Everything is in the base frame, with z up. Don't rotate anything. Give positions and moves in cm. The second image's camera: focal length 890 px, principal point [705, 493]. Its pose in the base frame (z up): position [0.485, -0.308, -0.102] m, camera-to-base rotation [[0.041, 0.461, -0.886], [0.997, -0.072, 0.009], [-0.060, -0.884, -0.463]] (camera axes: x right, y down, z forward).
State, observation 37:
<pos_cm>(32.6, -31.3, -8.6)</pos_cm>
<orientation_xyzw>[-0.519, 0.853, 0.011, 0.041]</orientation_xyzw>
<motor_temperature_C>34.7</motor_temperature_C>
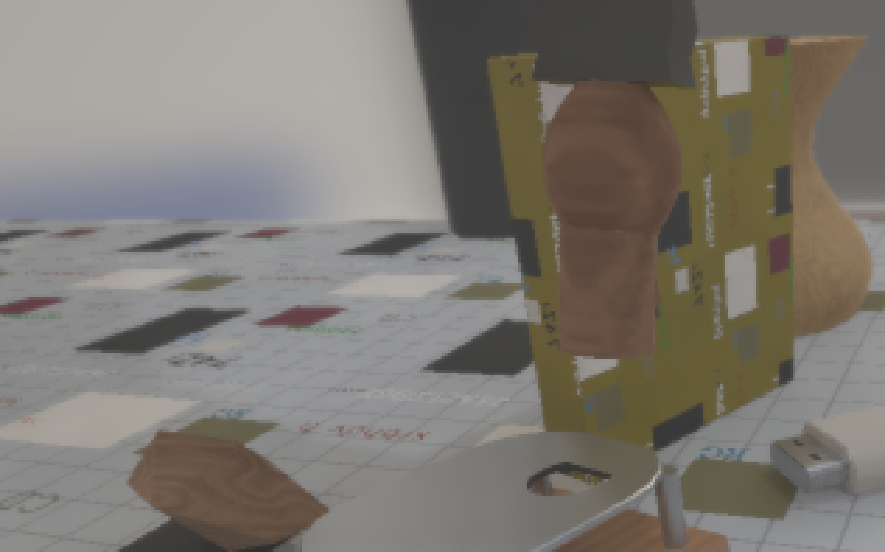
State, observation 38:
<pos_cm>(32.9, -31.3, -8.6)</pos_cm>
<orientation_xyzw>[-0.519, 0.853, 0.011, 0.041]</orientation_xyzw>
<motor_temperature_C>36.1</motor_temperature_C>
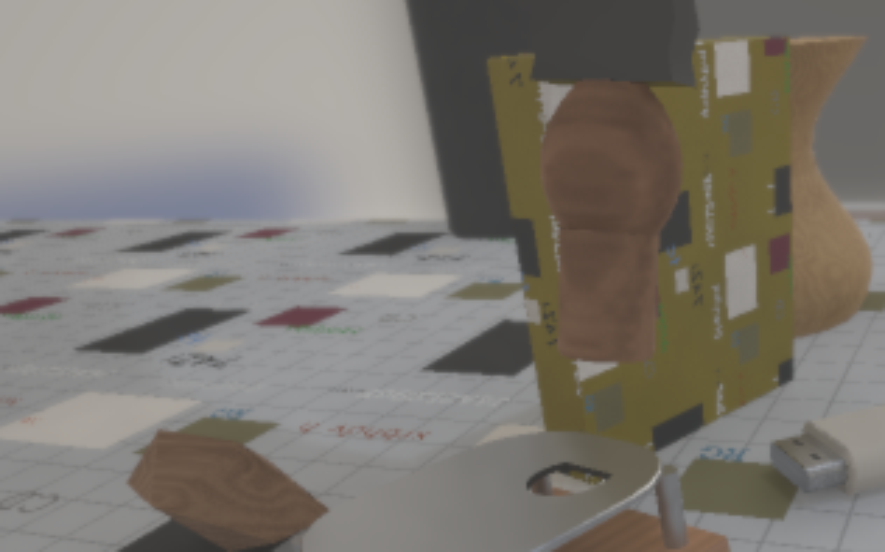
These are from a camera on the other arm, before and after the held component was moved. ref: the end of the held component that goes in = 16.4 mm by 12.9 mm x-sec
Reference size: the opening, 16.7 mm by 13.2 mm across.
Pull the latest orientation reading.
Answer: [-0.519, 0.853, 0.011, 0.041]

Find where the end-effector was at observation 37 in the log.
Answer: (32.6, -31.3, -8.6)

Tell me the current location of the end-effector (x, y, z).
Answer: (32.9, -31.3, -8.6)
